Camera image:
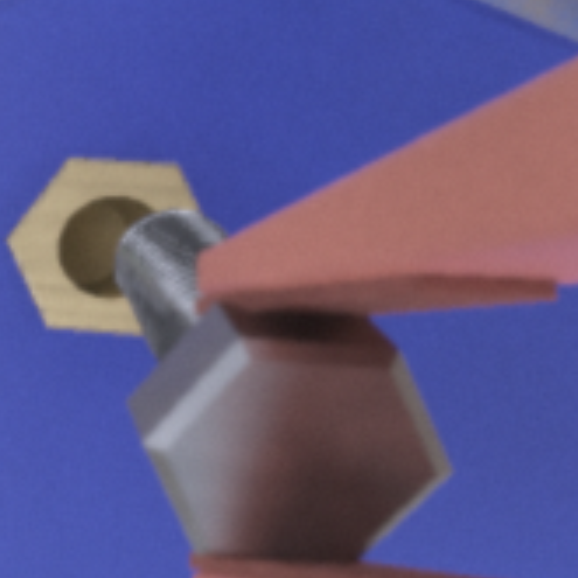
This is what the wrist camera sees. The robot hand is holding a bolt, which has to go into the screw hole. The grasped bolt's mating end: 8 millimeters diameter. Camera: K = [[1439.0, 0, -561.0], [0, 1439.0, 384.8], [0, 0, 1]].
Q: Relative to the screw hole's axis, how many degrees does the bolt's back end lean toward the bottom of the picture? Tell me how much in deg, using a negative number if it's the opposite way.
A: 14

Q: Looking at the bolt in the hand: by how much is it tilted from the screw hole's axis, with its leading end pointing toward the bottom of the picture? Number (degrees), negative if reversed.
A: -14

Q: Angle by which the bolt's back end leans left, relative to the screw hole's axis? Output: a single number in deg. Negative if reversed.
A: 1

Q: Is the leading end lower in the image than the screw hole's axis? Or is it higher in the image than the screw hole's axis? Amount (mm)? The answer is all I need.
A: 0 mm

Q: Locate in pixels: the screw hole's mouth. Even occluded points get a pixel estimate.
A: (113, 247)

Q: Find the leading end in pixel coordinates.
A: (171, 258)

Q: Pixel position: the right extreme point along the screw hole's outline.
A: (169, 248)

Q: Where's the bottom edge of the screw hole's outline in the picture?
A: (109, 299)

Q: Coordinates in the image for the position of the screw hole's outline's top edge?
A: (116, 195)

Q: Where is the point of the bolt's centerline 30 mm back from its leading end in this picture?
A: (263, 407)

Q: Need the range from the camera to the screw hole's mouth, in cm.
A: 14.5 cm

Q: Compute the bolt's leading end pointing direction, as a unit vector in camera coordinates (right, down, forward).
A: [0.28, -0.36, 0.89]

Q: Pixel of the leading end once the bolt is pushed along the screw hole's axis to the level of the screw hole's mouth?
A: (114, 248)

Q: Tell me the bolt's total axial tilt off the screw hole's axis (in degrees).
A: 14 degrees

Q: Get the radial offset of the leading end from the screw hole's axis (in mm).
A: 0 mm
